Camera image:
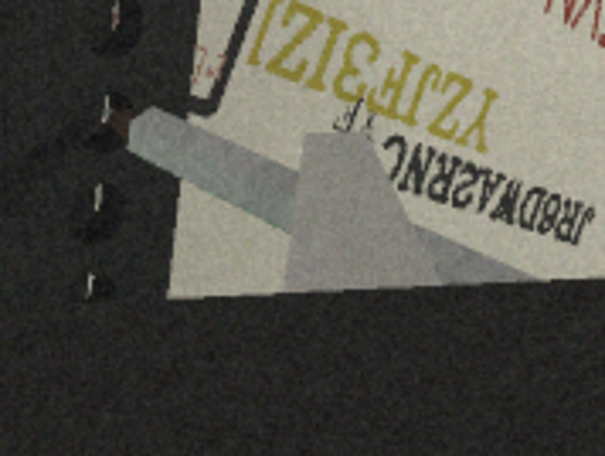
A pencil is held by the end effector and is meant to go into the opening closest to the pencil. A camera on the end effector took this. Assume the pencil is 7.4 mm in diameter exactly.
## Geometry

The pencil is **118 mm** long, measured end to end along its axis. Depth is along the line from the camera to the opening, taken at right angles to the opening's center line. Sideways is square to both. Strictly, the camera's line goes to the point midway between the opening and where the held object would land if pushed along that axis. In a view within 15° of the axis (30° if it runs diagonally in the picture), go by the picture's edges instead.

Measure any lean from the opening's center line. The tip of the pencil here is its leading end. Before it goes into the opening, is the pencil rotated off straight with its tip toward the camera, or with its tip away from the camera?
It's rotated with its tip away from the camera.
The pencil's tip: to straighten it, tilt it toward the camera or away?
Toward, by 2.8°.
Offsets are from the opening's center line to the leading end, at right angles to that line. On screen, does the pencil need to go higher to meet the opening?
No
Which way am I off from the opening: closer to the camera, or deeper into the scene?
Closer to the camera.
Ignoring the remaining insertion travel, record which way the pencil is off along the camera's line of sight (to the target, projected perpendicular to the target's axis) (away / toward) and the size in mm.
Toward, 1.2 mm
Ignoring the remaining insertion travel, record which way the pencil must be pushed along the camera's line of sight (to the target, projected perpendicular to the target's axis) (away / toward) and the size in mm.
Away, 1.2 mm
